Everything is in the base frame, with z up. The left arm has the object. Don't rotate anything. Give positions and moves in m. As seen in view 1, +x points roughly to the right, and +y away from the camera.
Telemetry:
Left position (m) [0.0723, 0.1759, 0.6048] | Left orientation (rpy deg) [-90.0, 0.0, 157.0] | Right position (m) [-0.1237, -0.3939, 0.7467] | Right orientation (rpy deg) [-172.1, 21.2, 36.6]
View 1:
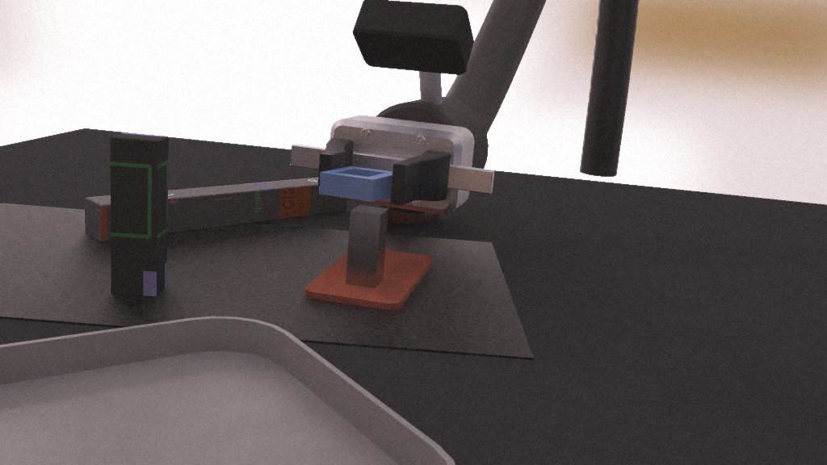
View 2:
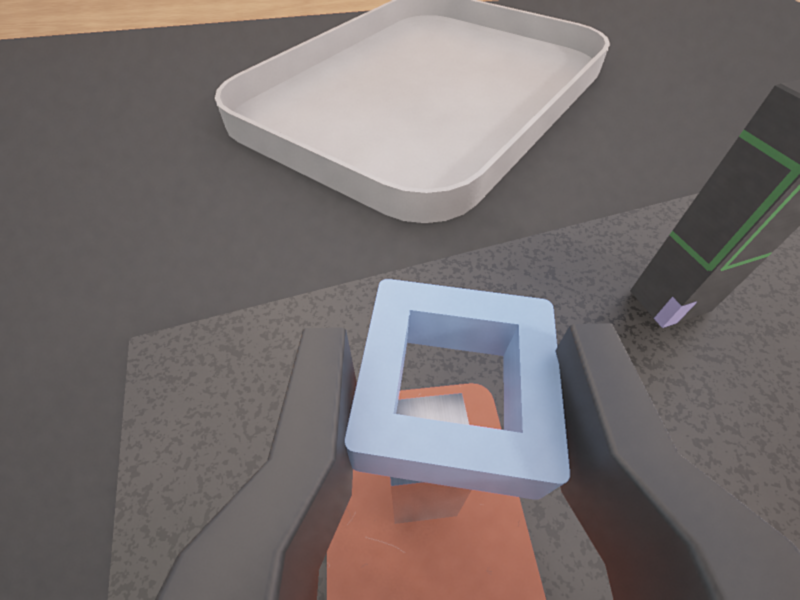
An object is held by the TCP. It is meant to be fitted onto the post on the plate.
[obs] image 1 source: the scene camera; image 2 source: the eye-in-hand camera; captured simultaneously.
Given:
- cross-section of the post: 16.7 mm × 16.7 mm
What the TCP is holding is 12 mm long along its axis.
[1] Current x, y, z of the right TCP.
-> [-0.1237, -0.3939, 0.7467]

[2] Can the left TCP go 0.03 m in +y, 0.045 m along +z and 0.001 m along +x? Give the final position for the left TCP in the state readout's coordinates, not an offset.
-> [0.0733, 0.2059, 0.6498]
